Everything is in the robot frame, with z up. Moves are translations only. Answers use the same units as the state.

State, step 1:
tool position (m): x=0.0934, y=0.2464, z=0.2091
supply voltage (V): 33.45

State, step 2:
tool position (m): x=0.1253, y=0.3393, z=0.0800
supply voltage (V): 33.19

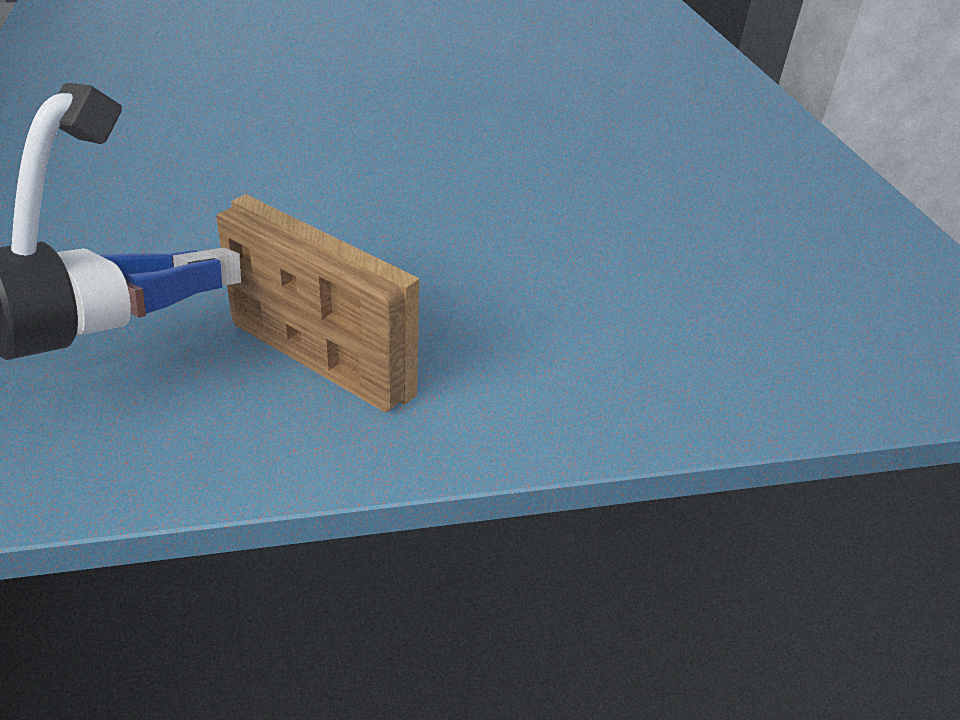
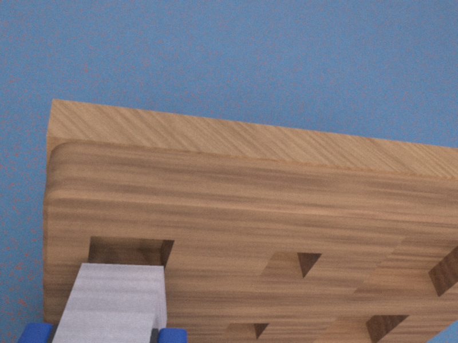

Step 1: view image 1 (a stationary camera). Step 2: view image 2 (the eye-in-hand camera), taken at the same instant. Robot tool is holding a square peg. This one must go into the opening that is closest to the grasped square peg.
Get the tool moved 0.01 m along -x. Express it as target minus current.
x=-0.0100, y=0.0000, z=0.0000
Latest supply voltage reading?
33.19 V
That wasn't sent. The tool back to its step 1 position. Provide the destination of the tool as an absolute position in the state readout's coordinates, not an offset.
x=0.0934, y=0.2464, z=0.2091
